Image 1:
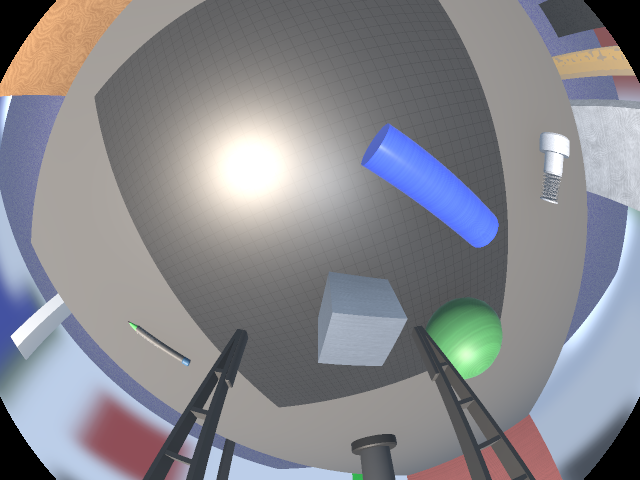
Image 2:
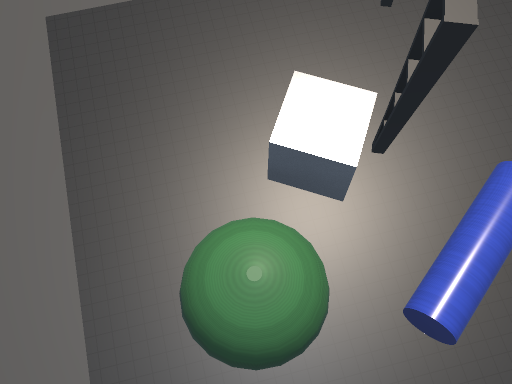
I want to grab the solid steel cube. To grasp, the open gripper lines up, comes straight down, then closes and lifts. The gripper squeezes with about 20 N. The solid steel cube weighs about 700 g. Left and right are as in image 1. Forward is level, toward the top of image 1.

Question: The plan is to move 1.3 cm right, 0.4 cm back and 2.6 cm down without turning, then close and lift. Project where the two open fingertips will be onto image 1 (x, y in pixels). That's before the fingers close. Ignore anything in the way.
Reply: (280, 307) and (415, 303)

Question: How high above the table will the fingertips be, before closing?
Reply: 3.5 cm

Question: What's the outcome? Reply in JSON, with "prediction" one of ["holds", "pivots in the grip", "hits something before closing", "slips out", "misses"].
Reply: {"prediction": "slips out"}
